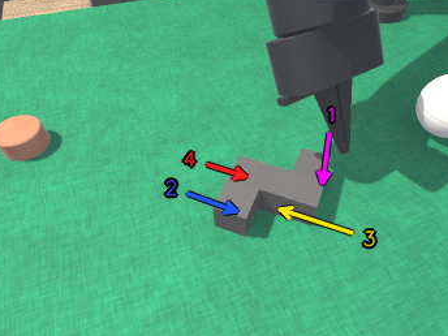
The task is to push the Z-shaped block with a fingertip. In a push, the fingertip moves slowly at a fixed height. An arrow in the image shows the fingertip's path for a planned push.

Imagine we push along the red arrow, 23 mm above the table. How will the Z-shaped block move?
It slides along with almost no turn.
